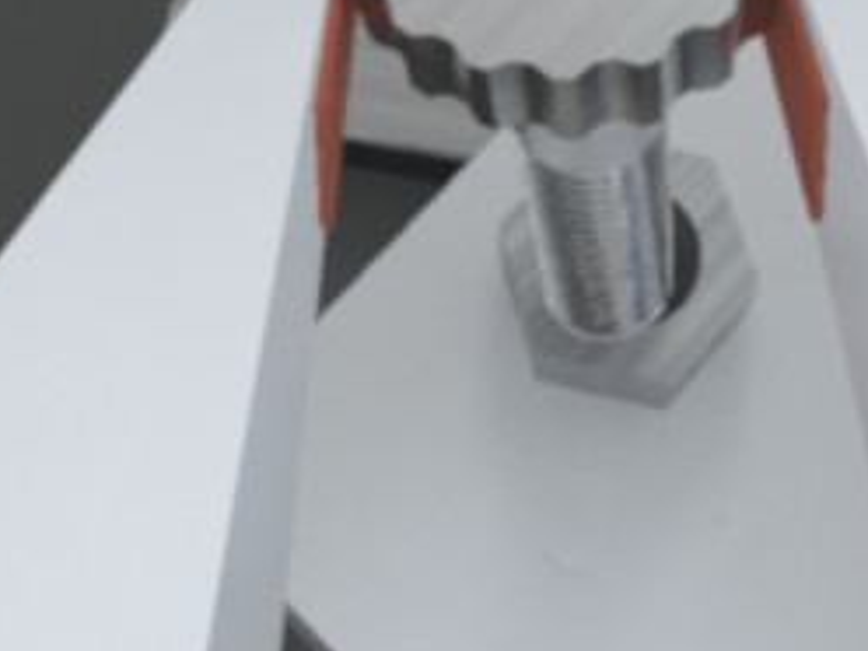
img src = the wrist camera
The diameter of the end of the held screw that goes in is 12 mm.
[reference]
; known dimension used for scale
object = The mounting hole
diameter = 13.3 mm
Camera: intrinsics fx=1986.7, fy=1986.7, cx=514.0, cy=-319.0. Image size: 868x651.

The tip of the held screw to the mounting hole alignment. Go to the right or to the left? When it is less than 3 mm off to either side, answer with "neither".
neither
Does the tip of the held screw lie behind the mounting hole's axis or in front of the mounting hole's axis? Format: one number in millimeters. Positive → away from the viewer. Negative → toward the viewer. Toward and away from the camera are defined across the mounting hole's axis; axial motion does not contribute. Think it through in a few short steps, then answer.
Lower end at (605, 277), mounting hole at (627, 253)
Gap along the axis ≈ 1.6 mm
Pushed straight in, it lands at (604, 282)
Its miss has a component of 33.2 px toward the viewer
Scale that way ≈ 11.14 px/mm
Offset = 33.2 / 11.14 = 3.0 mm
So: -3.0
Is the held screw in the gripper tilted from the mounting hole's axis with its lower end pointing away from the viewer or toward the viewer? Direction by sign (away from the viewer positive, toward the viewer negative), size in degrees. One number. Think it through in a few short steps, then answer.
Lower end at (605, 277)
30 mm back along its center line: (590, 136)
If it were straight, that would be at (622, 165)
The difference has a component of 23.7 px away from the viewer
At about 12.72 px/mm, that's 23.7 / 12.72 = 1.9 mm
Its tail end leans asin(1.9 / 30) = 4° that way, so its lower end points toward the viewer
So: -4
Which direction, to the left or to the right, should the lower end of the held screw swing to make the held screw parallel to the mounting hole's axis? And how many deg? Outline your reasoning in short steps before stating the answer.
Lower end at (605, 277)
30 mm back along its center line: (590, 136)
If it were straight, that would be at (622, 165)
The difference has a component of 36.4 px to the left
At about 13.19 px/mm, that's 36.4 / 13.19 = 2.8 mm
Its tail end leans asin(2.8 / 30) = 5° that way, so its lower end points to the right
So: Left, 5°
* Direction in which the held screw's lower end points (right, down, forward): [0.07, 0.60, 0.80]
